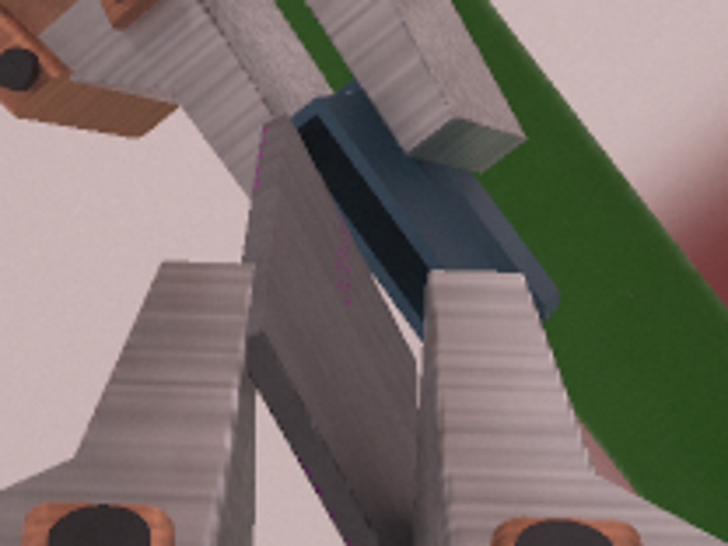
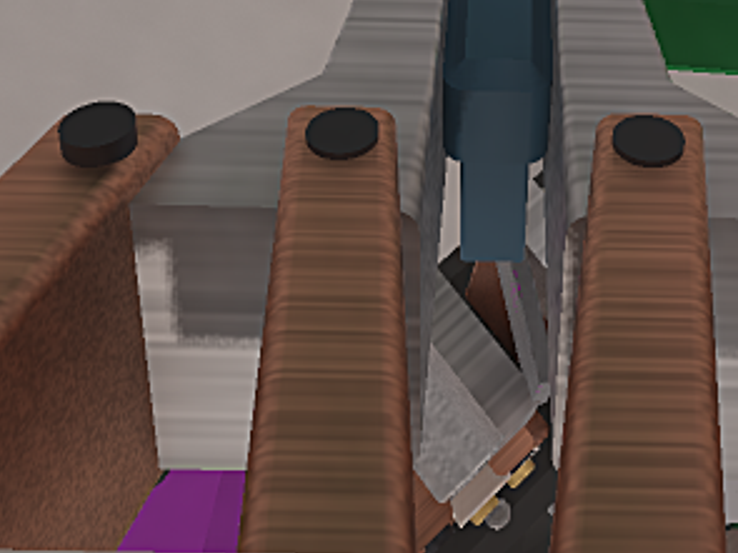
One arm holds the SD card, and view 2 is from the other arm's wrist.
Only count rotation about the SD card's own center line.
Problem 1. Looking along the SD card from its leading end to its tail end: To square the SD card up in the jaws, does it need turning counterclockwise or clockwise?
counterclockwise
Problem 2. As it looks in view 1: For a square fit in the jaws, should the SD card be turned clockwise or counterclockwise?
clockwise
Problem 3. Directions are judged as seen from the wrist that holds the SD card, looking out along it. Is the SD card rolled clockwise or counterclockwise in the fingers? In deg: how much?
counterclockwise, 27°
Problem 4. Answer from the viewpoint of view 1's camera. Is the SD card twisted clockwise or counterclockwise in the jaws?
counterclockwise
